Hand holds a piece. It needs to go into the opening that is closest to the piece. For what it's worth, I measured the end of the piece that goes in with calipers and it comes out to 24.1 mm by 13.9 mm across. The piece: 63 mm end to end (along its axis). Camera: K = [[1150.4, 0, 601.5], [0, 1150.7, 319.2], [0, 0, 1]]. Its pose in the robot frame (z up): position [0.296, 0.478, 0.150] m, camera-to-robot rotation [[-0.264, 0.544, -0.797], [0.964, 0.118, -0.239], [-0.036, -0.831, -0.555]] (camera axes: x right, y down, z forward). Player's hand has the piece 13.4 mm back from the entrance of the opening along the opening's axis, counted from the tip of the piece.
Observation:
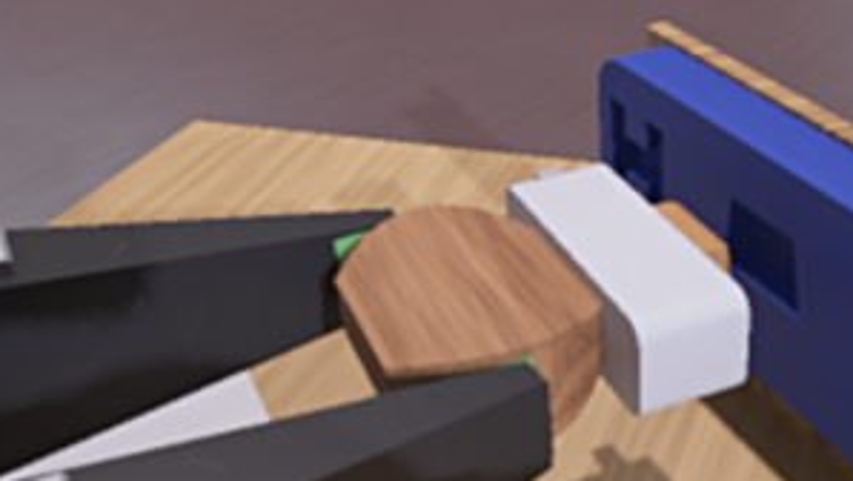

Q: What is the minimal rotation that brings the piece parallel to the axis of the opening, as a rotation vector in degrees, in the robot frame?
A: [0, 0, 3]
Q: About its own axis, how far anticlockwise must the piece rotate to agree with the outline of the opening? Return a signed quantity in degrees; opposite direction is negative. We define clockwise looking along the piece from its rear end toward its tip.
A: 1
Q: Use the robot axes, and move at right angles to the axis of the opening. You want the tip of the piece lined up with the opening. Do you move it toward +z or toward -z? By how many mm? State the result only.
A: 4 mm -z
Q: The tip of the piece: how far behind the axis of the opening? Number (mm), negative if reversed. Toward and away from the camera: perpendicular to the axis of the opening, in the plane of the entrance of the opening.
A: -2
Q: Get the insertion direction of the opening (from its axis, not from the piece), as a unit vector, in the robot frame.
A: [-0.69, 0.72, 0.00]
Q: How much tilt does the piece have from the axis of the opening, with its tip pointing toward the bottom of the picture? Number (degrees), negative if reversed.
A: 2
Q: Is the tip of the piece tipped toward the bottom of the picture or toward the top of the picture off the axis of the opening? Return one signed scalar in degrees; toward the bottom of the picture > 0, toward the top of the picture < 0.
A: 2
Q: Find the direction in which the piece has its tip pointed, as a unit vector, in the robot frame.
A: [-0.66, 0.75, -0.01]
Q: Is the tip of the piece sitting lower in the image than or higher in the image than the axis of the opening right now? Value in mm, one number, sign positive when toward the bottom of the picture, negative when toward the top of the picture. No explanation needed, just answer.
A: -3
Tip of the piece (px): (700, 256)
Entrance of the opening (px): (760, 253)
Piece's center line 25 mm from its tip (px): (576, 291)
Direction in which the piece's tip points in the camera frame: [0.90, -0.26, 0.35]
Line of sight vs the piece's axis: 64°
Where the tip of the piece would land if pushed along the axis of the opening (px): (761, 236)
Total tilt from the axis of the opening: 3°
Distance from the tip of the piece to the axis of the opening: 4 mm
